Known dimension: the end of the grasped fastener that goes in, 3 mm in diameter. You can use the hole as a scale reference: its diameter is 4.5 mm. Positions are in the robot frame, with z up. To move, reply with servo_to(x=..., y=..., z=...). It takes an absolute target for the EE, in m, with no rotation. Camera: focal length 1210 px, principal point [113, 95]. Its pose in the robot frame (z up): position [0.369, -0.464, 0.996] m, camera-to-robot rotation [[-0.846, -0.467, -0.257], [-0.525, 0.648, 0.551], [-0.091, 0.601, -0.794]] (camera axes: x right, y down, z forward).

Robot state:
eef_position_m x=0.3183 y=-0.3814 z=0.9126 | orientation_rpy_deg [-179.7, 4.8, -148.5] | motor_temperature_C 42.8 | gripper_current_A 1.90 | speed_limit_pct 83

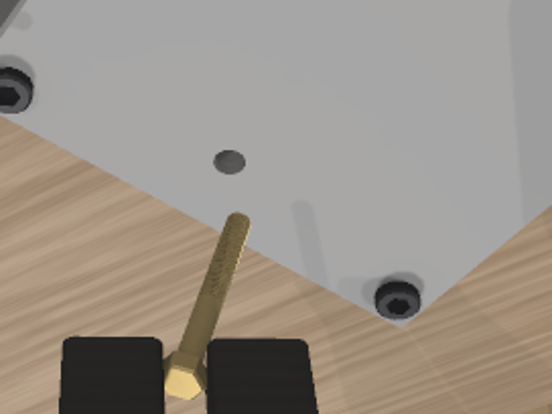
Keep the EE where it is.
servo_to(x=0.3183, y=-0.3814, z=0.9126)
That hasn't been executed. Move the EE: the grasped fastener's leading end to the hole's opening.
servo_to(x=0.3138, y=-0.3723, z=0.8899)
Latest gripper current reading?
1.90 A
